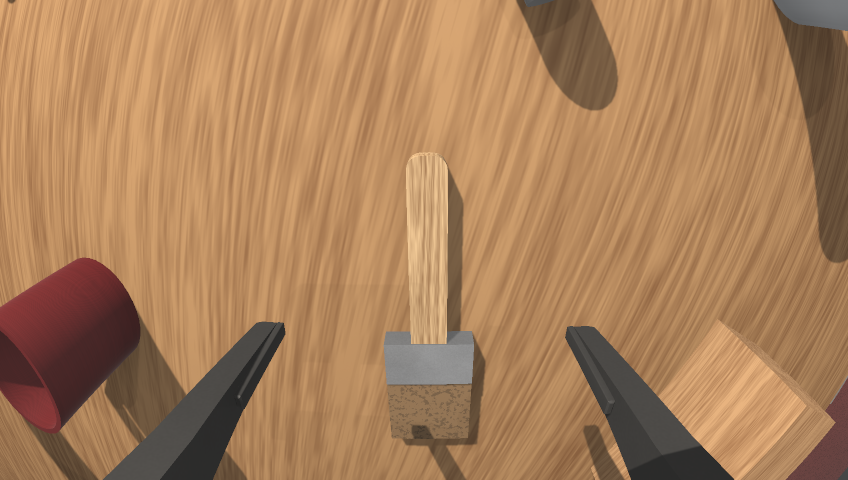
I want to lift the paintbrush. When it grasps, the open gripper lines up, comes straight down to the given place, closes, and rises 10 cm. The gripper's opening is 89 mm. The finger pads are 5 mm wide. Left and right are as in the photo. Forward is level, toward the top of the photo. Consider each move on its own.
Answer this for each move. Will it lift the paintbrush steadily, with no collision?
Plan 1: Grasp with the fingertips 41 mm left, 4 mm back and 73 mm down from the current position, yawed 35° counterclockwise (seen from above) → No.
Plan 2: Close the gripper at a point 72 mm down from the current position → Yes.
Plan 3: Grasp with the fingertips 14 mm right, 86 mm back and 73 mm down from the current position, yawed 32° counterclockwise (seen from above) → Yes.
